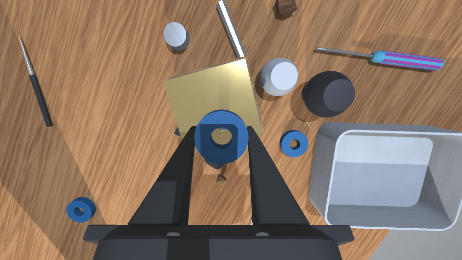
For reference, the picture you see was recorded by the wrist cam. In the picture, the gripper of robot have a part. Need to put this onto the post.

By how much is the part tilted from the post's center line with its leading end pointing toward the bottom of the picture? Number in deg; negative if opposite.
0
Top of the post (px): (222, 125)
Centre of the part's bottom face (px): (221, 134)
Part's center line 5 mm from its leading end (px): (221, 136)
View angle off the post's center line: 11°
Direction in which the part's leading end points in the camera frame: [0.00, -0.21, 0.98]
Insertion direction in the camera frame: [0.00, -0.21, 0.98]
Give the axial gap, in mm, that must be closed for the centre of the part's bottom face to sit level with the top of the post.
Can't tell exactly when looking along the axis: probably 13 to 29 mm. A look from the side would settle it.
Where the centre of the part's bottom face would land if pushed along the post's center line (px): (222, 127)
